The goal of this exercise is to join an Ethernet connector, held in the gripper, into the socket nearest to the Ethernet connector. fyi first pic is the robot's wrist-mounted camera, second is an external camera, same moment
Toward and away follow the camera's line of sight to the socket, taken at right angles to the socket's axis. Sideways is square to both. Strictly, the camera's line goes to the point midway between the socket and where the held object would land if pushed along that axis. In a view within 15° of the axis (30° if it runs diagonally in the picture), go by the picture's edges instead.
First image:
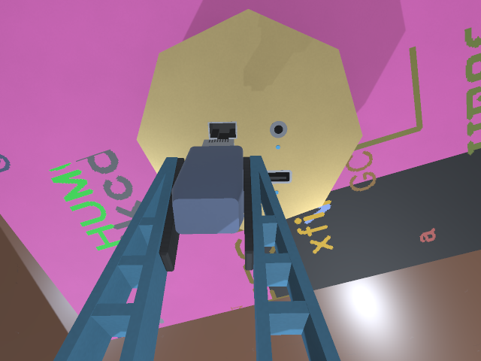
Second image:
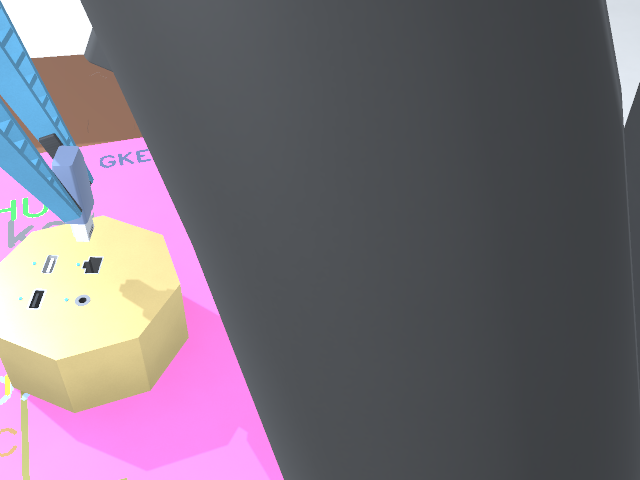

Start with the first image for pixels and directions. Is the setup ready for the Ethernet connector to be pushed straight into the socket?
Yes. It's lined up and straight, so push it straight in.
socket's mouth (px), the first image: (222, 130)
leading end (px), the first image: (219, 147)
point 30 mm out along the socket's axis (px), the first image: (218, 153)
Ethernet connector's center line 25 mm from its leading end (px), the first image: (214, 172)
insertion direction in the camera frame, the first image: [0.00, -0.43, 0.91]
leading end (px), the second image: (85, 234)
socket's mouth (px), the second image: (93, 265)
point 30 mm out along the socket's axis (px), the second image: (83, 224)
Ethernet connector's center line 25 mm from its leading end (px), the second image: (76, 197)
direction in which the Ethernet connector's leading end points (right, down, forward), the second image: [-0.02, 0.72, 0.69]
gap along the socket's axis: 22.9 mm
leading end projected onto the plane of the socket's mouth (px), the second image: (93, 265)
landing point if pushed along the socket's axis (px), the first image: (222, 130)
